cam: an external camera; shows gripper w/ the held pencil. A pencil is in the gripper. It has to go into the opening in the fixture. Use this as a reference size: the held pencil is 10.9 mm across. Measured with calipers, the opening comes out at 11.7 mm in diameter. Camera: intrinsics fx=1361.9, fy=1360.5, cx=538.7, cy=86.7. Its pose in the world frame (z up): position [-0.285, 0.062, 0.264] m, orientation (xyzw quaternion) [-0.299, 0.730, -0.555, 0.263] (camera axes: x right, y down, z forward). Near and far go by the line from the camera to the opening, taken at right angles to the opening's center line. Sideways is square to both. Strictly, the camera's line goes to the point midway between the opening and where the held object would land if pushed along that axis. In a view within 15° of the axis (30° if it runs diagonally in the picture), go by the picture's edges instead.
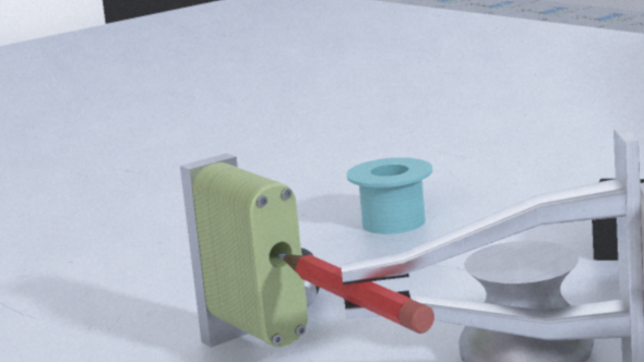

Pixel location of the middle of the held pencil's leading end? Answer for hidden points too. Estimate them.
(280, 255)
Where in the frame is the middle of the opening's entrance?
(280, 254)
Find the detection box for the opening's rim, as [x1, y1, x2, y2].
[268, 241, 291, 267]
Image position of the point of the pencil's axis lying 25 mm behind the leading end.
(311, 269)
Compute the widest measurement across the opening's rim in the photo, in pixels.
27
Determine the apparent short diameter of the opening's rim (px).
22
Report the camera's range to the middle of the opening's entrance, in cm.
60.7 cm
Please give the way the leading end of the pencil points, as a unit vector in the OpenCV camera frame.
[-0.67, -0.15, 0.73]
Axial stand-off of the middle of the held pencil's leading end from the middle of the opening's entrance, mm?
0.2 mm
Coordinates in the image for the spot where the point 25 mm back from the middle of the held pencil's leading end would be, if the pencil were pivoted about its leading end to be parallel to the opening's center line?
(312, 268)
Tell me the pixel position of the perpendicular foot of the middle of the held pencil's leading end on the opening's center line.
(280, 254)
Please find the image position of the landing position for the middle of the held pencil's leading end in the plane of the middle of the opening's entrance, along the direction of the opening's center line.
(279, 254)
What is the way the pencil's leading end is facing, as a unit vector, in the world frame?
[1.00, -0.02, 0.00]
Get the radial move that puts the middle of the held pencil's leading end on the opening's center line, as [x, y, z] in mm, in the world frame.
[0.0, -0.3, 0.0]
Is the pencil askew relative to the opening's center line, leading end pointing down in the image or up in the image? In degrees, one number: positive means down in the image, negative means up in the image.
-1
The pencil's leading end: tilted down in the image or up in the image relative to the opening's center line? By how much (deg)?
1° up
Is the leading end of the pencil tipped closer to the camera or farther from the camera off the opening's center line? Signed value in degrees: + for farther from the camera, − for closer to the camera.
1
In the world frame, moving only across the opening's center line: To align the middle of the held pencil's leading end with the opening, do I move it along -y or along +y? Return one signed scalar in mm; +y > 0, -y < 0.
-0.3
